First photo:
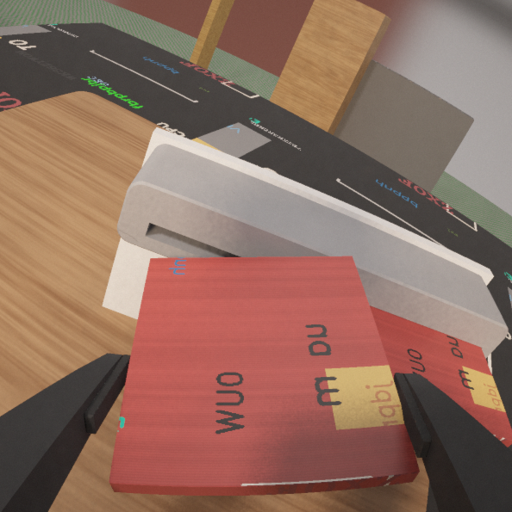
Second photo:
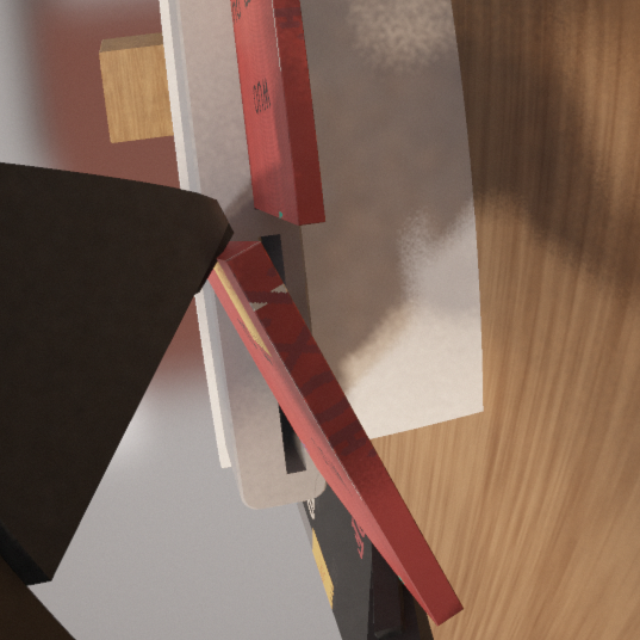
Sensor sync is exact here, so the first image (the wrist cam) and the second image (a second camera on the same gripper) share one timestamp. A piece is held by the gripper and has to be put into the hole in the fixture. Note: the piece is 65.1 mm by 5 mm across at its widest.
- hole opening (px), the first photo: [239, 264]
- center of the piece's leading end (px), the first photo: [252, 262]
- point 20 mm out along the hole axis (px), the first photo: [234, 302]
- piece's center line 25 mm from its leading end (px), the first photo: [256, 317]
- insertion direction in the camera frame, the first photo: [0.10, -0.55, 0.83]
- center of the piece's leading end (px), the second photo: [265, 360]
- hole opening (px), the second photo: [283, 361]
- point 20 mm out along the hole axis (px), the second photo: [301, 387]
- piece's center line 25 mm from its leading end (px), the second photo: [285, 382]
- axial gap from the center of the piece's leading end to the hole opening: 4.8 mm
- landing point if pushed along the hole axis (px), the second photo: [262, 355]
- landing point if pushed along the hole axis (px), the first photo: [253, 254]

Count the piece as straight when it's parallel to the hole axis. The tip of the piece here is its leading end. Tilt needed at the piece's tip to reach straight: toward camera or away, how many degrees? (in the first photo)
Away, 2.2°

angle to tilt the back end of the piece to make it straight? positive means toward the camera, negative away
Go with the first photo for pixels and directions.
+2.2°

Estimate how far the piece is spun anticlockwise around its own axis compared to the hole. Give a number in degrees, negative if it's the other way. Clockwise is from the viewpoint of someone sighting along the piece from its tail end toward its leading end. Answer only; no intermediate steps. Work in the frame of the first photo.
21.2

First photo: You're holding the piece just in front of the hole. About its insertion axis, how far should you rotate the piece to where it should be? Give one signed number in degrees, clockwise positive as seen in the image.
+21.2°

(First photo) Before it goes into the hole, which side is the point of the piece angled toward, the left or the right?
It's angled toward the left.

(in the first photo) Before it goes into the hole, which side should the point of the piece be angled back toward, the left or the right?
It should be angled back toward the right.

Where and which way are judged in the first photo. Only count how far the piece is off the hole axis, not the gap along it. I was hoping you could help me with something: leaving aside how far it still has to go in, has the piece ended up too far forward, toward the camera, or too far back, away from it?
forward

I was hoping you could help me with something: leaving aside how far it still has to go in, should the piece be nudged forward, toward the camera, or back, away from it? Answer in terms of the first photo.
back

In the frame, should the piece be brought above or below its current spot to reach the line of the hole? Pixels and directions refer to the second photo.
Below

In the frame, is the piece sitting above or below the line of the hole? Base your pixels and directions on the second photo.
Above

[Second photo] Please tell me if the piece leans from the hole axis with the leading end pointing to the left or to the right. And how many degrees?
0.5° right

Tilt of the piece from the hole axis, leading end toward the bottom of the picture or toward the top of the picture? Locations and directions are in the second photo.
down

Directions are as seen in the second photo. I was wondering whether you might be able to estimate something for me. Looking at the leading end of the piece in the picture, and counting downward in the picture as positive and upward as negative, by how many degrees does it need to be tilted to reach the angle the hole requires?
-6.8°

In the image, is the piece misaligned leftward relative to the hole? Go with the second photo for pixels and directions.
Yes
